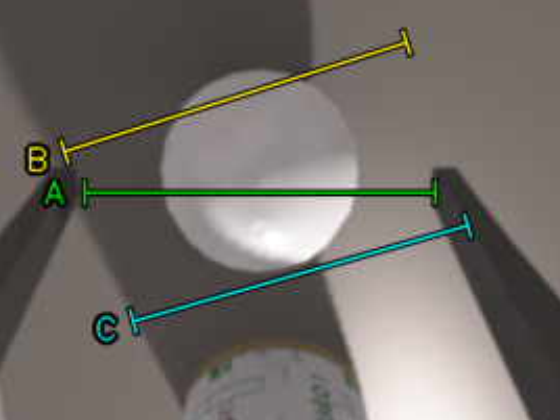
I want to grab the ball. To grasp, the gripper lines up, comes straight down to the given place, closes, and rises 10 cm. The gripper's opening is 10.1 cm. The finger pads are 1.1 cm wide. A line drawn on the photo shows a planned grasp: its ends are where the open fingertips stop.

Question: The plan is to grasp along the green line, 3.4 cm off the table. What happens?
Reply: It's held firmly, and lifts cleanly.
